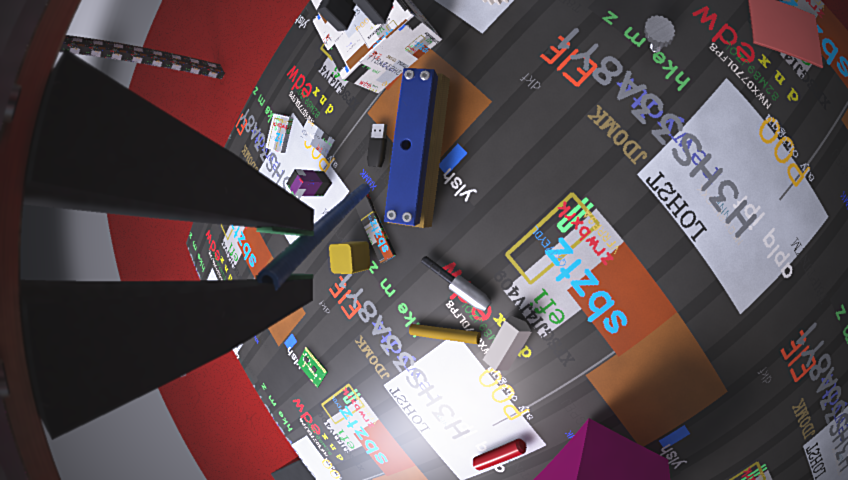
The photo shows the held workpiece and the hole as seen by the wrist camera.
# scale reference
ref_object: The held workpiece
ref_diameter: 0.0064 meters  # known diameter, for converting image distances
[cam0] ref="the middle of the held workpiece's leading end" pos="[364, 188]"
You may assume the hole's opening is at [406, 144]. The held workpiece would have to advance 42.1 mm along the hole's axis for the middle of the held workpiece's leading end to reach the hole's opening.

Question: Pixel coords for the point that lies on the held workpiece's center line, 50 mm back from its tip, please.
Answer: [340, 210]
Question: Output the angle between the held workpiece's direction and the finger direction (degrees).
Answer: 27 degrees
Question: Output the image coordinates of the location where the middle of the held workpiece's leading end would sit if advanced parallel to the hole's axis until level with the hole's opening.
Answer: [386, 188]
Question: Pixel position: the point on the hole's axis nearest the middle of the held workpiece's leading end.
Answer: [387, 135]
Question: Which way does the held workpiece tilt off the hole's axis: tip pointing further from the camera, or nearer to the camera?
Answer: Further
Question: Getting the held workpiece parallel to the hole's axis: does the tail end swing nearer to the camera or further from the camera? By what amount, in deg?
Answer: Further, 10 degrees
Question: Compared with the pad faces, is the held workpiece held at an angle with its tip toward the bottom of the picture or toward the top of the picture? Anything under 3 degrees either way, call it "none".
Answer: Up
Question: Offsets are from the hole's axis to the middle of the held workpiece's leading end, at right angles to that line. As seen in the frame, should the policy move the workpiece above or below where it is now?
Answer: Above
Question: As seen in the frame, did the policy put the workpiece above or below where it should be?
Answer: Below
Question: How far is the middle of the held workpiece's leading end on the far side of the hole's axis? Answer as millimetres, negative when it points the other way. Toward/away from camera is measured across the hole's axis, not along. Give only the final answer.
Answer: 6.2
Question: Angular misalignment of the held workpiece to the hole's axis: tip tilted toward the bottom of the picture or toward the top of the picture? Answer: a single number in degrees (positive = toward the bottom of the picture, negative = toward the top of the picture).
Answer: -9
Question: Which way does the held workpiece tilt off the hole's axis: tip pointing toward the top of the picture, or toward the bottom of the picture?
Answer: Up
